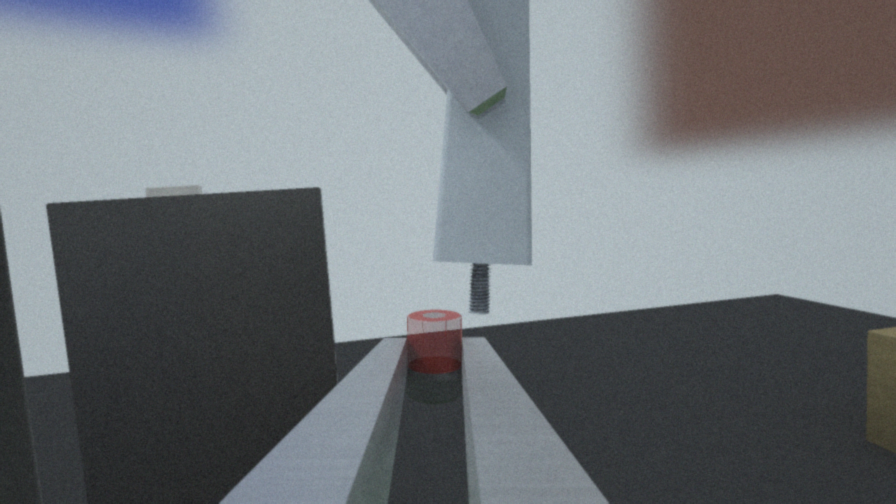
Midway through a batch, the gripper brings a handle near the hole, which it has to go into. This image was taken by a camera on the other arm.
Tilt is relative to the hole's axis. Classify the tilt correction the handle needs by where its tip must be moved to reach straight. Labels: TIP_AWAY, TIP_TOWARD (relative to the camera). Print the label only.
TIP_AWAY
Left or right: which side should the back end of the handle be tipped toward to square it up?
Left
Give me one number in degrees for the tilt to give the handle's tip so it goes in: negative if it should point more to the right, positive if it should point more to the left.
-2.5°
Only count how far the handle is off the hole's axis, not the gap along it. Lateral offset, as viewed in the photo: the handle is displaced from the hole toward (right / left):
Right
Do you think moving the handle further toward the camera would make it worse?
Yes
